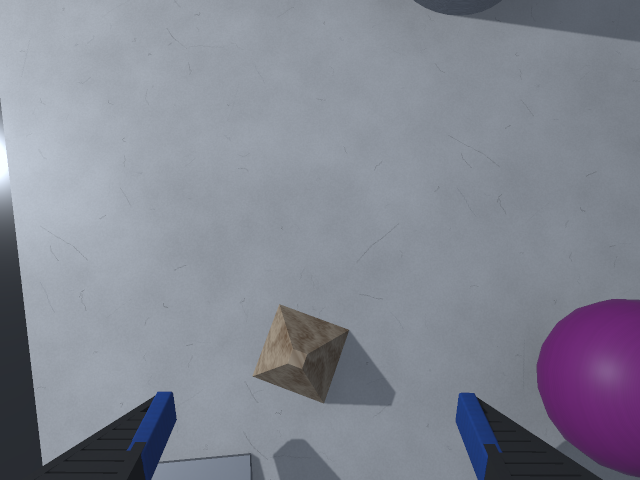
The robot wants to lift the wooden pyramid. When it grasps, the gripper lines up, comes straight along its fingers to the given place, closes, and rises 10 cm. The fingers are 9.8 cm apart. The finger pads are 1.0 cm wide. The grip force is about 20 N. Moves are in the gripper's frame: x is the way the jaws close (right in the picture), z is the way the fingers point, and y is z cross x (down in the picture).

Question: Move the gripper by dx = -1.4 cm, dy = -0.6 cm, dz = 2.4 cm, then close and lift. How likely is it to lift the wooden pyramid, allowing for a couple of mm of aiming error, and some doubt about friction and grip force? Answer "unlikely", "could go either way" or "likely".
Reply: could go either way

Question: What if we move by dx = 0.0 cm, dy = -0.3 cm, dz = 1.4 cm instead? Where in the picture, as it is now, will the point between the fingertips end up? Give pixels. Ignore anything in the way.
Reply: [316, 373]
